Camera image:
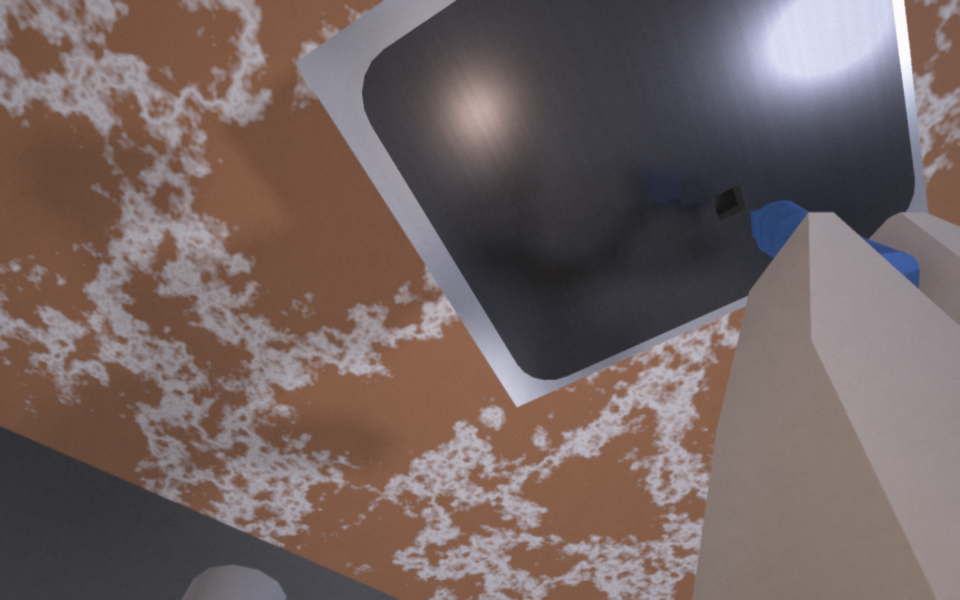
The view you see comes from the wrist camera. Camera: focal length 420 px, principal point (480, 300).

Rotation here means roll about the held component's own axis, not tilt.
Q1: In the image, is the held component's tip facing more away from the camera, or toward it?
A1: Away

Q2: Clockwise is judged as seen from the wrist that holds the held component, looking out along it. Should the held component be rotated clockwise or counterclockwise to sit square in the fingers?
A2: Clockwise

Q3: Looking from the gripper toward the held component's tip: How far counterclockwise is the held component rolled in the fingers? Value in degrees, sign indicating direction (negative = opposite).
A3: +18.6

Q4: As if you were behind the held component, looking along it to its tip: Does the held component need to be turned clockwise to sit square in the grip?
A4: Yes

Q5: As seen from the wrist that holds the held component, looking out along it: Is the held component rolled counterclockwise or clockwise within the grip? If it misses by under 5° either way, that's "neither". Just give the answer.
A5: Counterclockwise
